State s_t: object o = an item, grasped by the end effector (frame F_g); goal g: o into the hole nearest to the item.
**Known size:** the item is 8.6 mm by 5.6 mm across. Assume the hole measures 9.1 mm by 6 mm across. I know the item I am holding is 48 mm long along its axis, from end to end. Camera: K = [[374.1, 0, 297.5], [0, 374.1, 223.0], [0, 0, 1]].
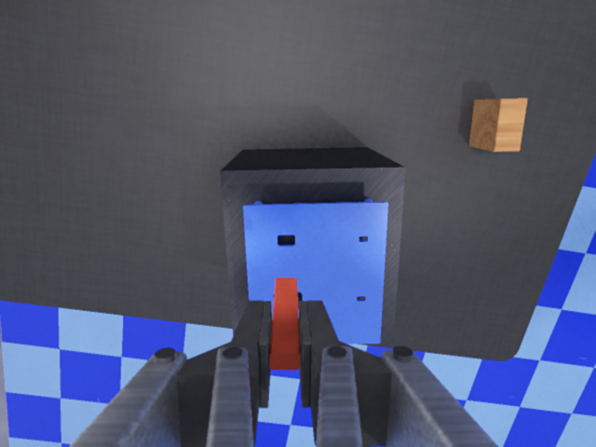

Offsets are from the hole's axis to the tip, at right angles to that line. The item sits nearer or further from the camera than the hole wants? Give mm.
Further, 3 mm.
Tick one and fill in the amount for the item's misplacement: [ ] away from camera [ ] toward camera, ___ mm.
Away from camera, 3 mm
